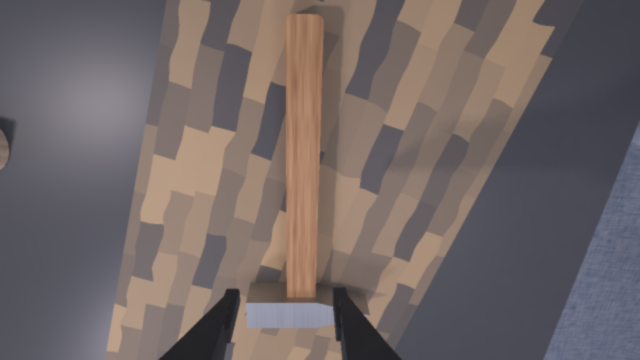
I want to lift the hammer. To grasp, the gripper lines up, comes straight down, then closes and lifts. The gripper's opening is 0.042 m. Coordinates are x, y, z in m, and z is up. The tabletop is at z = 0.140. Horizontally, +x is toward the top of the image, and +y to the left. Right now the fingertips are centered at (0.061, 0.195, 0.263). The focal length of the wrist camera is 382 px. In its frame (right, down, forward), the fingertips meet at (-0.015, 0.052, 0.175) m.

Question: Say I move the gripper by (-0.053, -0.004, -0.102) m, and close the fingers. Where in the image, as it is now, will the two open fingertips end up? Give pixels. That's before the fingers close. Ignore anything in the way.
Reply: (273, 262) and (328, 262)

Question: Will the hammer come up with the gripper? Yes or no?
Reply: No
